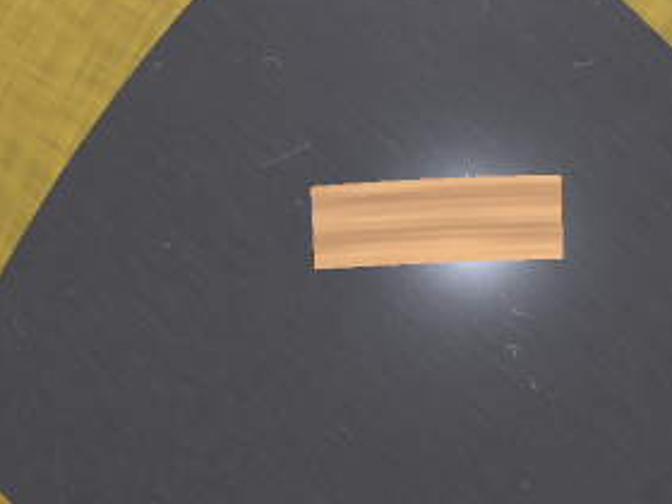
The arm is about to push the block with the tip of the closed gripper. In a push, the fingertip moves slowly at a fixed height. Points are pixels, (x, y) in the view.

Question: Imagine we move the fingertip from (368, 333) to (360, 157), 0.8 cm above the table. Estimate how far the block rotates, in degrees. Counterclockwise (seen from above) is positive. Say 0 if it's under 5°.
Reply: -46
